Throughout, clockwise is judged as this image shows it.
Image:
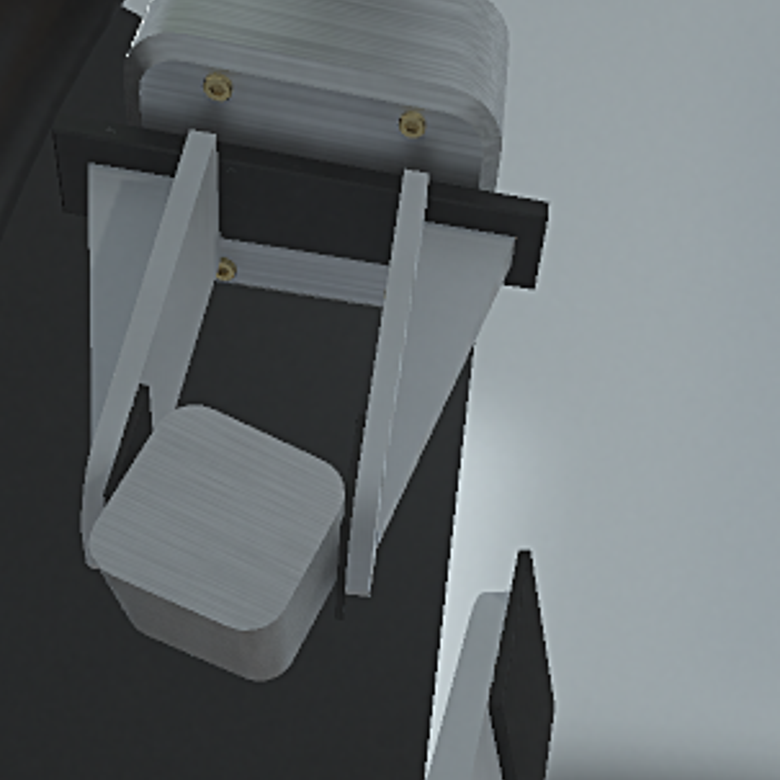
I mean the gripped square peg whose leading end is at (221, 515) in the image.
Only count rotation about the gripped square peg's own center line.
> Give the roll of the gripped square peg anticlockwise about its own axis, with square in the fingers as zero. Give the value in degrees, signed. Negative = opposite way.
-19

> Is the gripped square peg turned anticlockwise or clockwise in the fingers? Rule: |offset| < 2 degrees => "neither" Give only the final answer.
clockwise
